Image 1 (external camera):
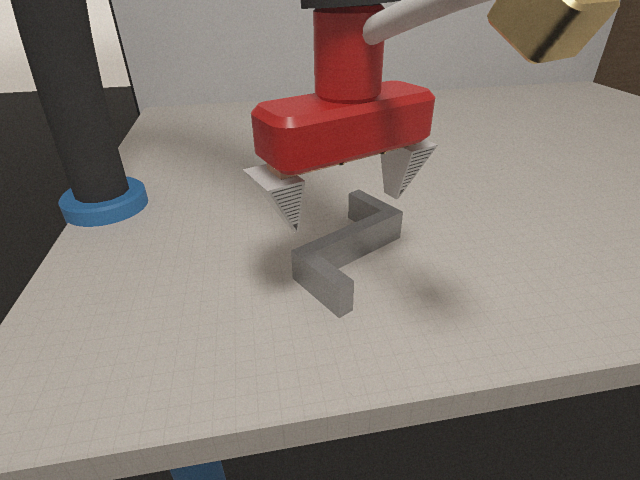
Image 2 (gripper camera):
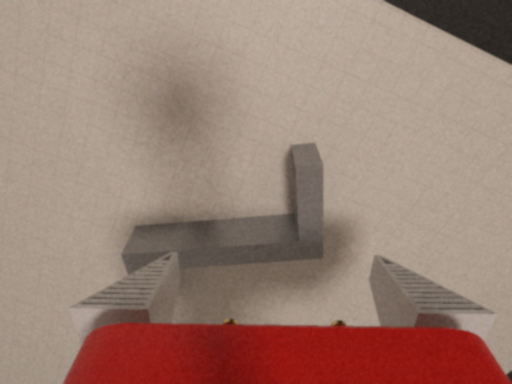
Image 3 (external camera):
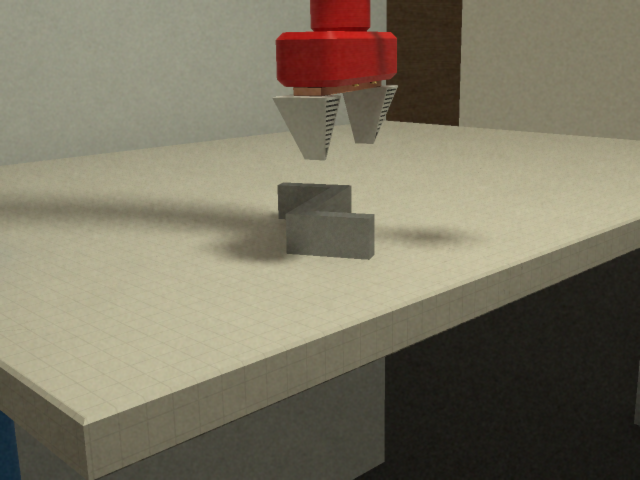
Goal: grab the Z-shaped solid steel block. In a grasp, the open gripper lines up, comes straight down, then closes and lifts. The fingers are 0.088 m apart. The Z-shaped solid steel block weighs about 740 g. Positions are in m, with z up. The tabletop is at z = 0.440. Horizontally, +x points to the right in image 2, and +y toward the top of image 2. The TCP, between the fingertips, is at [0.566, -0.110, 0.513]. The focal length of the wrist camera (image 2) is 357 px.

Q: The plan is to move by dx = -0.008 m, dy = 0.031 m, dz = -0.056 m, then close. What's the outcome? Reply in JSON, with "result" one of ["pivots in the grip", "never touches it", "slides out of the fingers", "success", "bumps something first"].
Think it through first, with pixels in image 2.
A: Open fingertips: [178, 153] and [338, 156]
Their height above the table: 0.018 m
Way in: clear.
The fingers overlap it by 0.013 m from their tips.
Width at the pads: 0.017 m
Once gripped, the pads press on it about 10° from head-on.
Weight: about 740 g
Center of mass: [224, 241], 0.076 m horizontally from the middle of where it's gripped
That's more twist than the pads can resist.
Answer: {"result": "pivots in the grip"}
